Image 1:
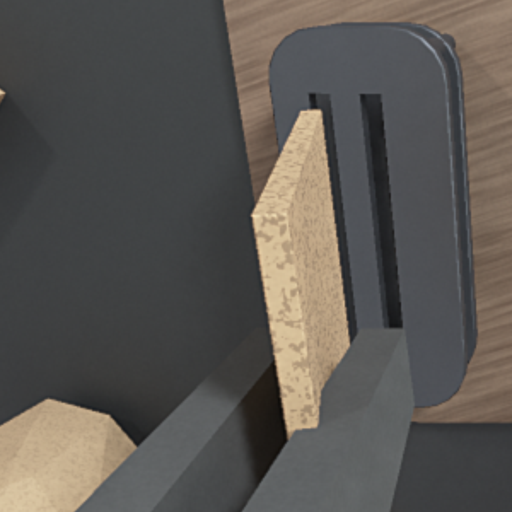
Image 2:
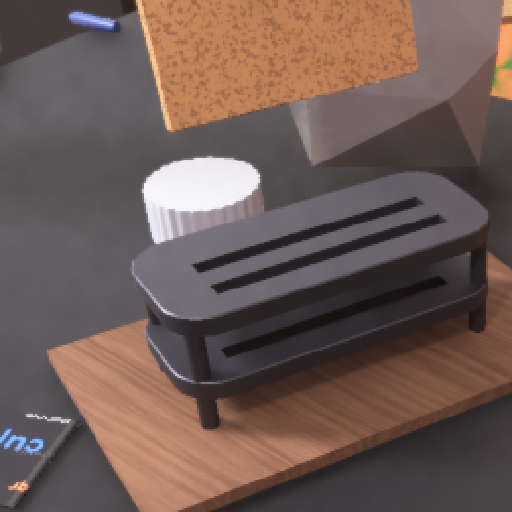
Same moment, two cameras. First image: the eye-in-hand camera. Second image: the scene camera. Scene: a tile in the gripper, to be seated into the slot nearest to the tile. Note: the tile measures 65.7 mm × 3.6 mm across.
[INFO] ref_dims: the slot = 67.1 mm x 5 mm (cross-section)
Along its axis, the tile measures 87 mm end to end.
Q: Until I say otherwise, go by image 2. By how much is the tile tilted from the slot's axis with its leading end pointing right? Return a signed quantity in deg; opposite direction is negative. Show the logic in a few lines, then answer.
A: Leading end at (298, 99)
20 mm back along its center line: (282, 11)
If it were straight, that would be at (290, 14)
The difference has a component of 8.0 px left
At about 4.34 px/mm, that's 8.0 / 4.34 = 1.8 mm
Its back end leans asin(1.8 / 20) = 5° that way, so its leading end points right
Final answer: +5
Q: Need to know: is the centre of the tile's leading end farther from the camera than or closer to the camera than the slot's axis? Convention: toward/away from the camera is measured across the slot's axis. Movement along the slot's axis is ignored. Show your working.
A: Image 2: leading end at (298, 99), slot at (312, 232)
Image 1: leading end at (332, 274), slot at (384, 236)
Let g be the gap along the axis, d the offset away from image 2's camera, and s the offset to the right in image 2
s ≈ -0.5 mm
In image 2 it looks 31.6 mm out along the axis: 0.88 g + 0.48 d = 31.6
In image 1 it looks -2.7 mm across the axis (right is positive): 0.94 d + 0.35 s = -2.7
Solving: g = 37.4 mm, d = -2.7 mm
Final answer: closer
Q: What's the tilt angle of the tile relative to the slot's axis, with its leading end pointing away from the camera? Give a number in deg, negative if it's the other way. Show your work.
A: If it were straight, the tile would be seen about 67° from end-on
It's seen about 80° from end-on
Its back end leans 80 - 67 = 13° farther from the camera, so its leading end points closer to the camera
Final answer: -13
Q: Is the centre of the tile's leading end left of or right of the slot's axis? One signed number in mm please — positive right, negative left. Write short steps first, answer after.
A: Leading end at (298, 99), slot at (312, 232)
Gap along the axis ≈ 37.5 mm
Pushed straight in, it lands at (311, 238)
Its miss has a component of 1.9 px left
Scale that way ≈ 3.79 px/mm
Offset = 1.9 / 3.79 = 0.5 mm
Final answer: -0.5
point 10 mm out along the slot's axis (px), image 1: (374, 247)
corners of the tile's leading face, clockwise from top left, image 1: (301, 110), (321, 110), (358, 415), (341, 417)
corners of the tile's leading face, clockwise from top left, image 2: (167, 130), (411, 70), (418, 71), (172, 132)
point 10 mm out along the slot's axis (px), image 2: (309, 198)
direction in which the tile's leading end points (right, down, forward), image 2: [0.14, 0.86, 0.48]
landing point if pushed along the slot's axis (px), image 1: (374, 230)
